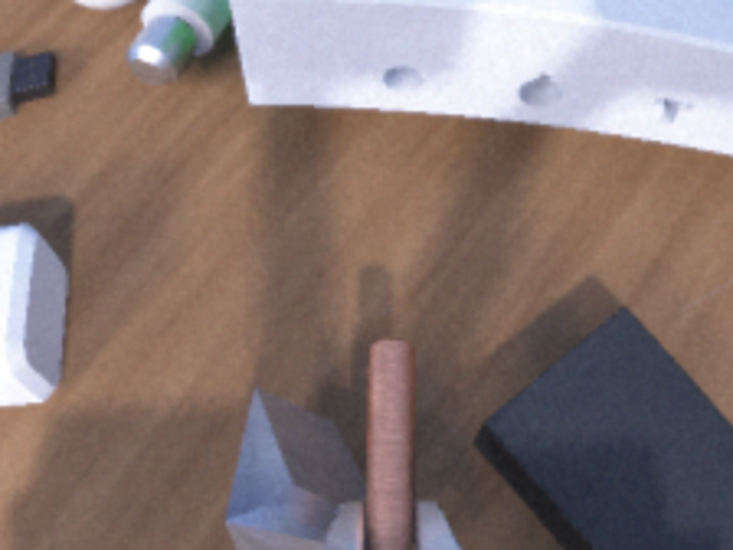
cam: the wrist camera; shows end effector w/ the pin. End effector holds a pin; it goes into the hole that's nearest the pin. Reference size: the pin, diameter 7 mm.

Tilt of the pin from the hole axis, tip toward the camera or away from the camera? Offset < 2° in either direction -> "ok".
Away

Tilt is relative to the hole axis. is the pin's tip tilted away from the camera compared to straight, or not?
yes

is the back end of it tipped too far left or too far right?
right

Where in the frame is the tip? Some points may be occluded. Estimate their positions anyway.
(392, 346)

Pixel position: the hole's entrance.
(403, 79)

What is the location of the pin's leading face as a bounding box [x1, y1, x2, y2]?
[373, 338, 411, 355]

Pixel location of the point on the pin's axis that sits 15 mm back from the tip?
(391, 440)

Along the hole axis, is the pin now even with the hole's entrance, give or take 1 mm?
No

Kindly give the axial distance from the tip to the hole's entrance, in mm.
56

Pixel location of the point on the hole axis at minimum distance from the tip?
(381, 353)

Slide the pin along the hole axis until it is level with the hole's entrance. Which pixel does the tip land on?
(412, 70)

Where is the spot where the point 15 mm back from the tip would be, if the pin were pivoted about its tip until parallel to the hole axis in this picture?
(385, 442)
